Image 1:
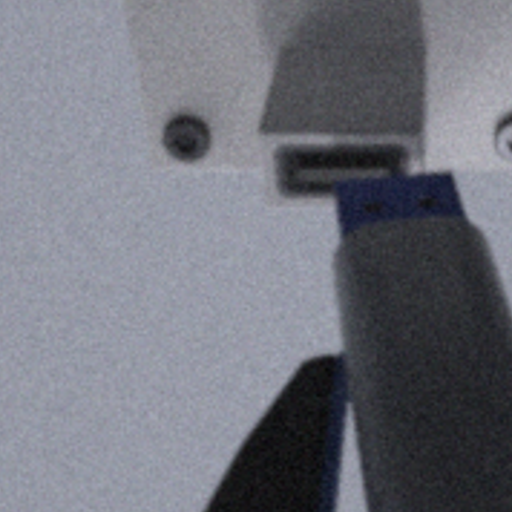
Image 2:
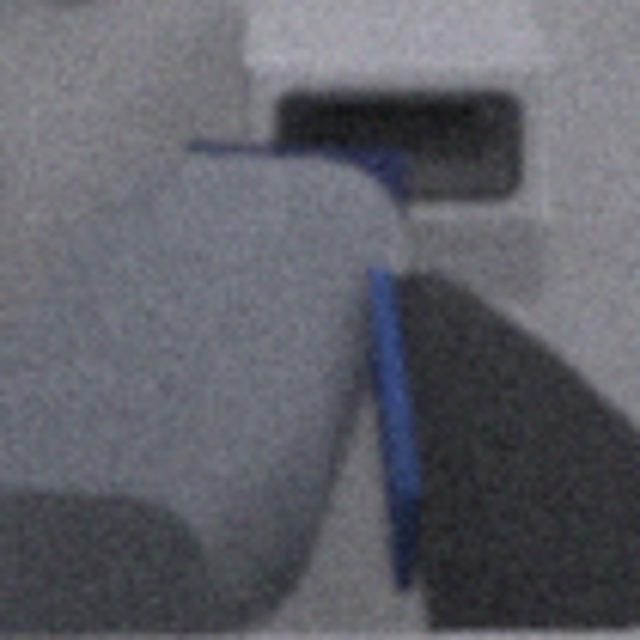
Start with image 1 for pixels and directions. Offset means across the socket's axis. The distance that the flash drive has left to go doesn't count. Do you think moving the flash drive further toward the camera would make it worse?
Yes
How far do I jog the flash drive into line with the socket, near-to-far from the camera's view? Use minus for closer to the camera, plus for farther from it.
+1.4 mm
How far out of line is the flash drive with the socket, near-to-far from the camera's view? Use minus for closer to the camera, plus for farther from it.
-1.4 mm
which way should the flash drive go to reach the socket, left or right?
left
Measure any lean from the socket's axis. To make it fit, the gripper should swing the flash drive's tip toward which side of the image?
Right
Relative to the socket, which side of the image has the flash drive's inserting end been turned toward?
Left
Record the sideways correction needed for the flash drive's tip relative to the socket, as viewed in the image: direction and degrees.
Right, 10°
